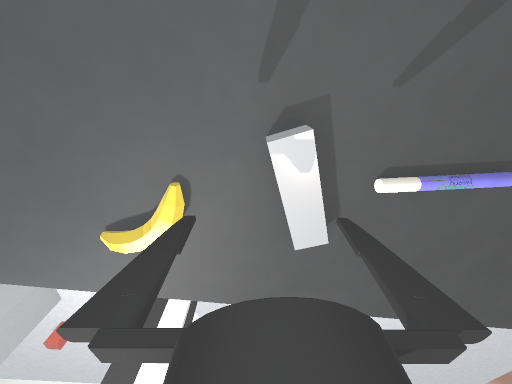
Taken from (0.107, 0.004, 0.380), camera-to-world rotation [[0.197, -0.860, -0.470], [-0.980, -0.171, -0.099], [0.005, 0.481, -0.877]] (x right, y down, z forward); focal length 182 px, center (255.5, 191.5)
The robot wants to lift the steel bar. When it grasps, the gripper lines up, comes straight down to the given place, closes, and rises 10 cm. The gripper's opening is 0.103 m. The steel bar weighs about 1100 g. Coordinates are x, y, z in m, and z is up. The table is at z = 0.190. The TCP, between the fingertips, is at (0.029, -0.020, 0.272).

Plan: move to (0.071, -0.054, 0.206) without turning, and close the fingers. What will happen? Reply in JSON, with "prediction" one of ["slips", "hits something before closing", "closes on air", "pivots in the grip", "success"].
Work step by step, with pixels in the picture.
Open fingertips: (253, 146) and (360, 148)
Their height above the table: 0.016 m
Way in: clear.
The fingers overlap it by 0.009 m from their tips.
Width at the pads: 0.042 m
Once gripped, the pads press on it about 10° from head-on.
Weight: about 1100 g
Center of mass: (299, 194), 0.057 m horizontally from the middle of where it's gripped
That's more twist than the pads can resist.
Answer: {"prediction": "pivots in the grip"}
